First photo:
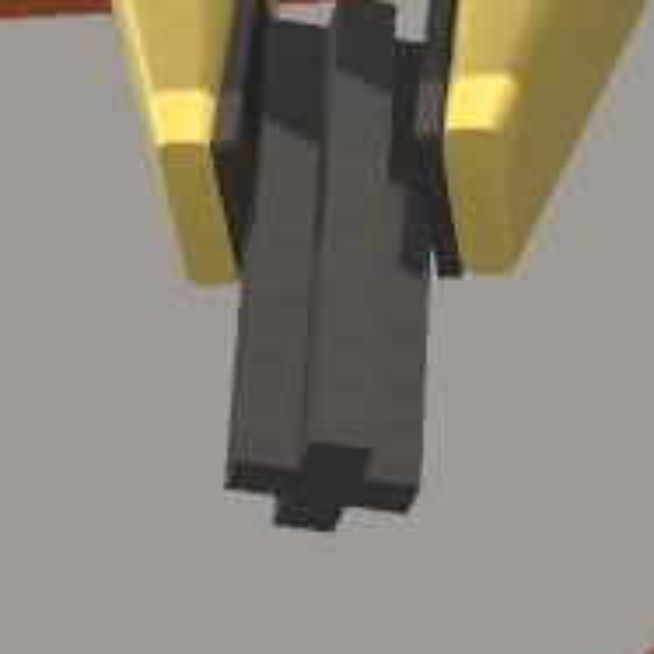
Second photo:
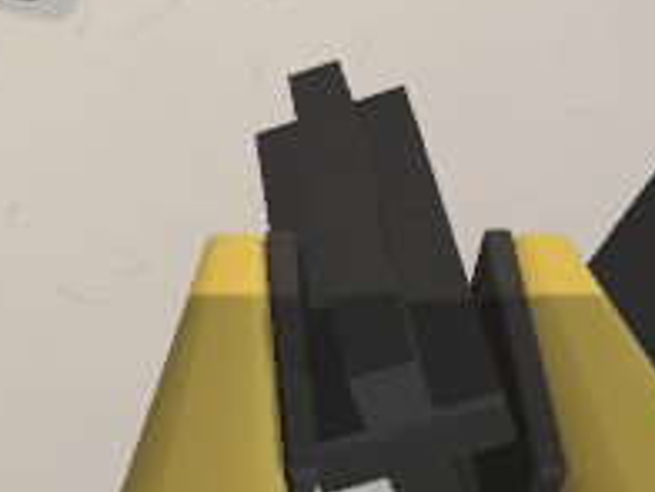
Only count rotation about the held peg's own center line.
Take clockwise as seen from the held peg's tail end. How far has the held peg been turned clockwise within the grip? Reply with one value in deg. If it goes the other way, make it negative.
-21.5
